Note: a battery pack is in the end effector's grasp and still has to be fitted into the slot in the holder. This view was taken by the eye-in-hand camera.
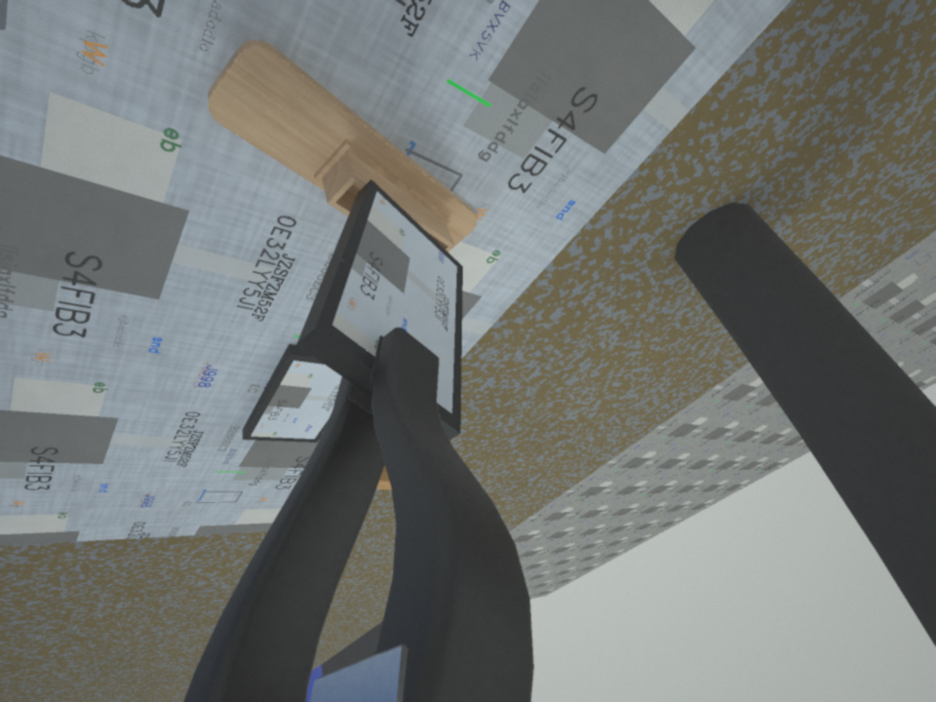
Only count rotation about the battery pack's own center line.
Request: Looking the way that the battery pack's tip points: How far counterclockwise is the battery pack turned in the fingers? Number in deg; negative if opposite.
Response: 0
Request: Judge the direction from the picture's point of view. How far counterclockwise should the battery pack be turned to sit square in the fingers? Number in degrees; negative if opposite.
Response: 0
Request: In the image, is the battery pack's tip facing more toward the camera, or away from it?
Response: Away
